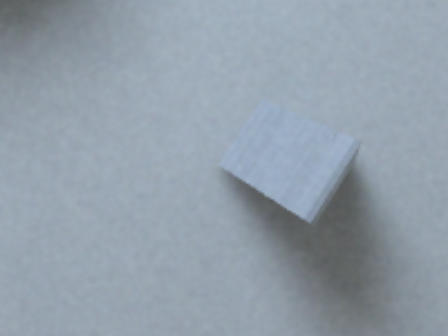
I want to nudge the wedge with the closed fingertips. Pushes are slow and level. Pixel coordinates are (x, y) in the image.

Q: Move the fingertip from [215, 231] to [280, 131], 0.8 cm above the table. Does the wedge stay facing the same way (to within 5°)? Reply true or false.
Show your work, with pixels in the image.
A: In the image, it goes mostly up.
The center of mass is at [299, 166].
The push's line passes left of the center of mass.
Pushing up, left of the center of mass, turns it clockwise.
Answer: false
